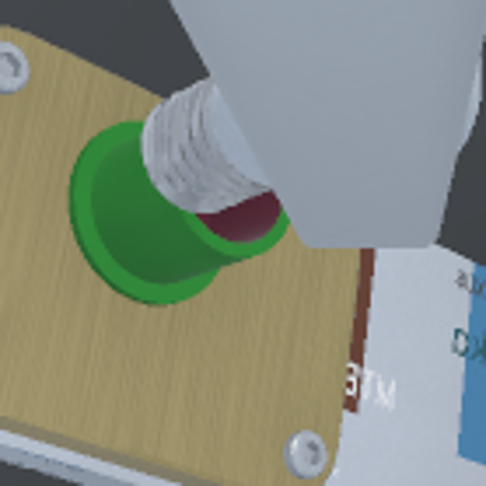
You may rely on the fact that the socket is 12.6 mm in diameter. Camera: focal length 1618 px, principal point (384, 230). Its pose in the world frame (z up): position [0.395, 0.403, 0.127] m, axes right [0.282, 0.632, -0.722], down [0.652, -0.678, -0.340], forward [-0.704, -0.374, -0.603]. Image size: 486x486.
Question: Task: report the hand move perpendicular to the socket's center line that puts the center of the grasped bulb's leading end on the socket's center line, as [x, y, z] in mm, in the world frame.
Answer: [0.3, -0.2, -5.5]
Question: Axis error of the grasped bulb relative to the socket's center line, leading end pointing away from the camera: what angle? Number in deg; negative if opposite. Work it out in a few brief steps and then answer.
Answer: If it were straight, the grasped bulb would be seen about 41° from end-on
It's seen about 37° from end-on
Its rear end leans 41 - 37 = 4° nearer to the camera, so its leading end points further from the camera
=> 4
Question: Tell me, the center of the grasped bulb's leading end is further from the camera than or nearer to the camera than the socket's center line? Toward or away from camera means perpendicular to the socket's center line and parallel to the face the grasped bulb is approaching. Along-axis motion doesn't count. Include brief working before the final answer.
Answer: Leading end at (191, 154), socket at (233, 180)
Gap along the axis ≈ 0.5 mm
Pushed straight in, it lands at (188, 155)
Its miss has a component of 32.1 px nearer to the camera
Scale that way ≈ 7.89 px/mm
Offset = 32.1 / 7.89 = 4.1 mm
=> nearer
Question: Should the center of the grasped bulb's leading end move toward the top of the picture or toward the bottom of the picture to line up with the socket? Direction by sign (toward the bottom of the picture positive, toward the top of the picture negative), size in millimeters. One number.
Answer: 3.8
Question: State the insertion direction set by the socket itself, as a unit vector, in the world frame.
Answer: [-0.54, -0.84, 0.00]
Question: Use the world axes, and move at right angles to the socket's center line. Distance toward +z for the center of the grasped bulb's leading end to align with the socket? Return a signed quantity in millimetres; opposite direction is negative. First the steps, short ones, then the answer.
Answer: Move toward the bottom of the picture ≈ 3.8 mm, along [0.65, -0.42, -0.63]
Move further from the camera ≈ 4.1 mm, along [-0.53, 0.34, -0.78]
z: 3.8 × -0.63 + 4.1 × -0.78 = -5.6 mm
=> -5.6
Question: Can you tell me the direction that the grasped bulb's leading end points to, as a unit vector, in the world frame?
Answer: [-0.56, -0.83, -0.05]
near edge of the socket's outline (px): (187, 199)
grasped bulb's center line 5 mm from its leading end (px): (221, 141)
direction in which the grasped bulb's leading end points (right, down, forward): [-0.64, 0.21, 0.73]
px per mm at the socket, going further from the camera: 7.7
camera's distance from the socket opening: 15.7 cm
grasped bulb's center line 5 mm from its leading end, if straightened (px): (224, 140)
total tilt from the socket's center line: 3°
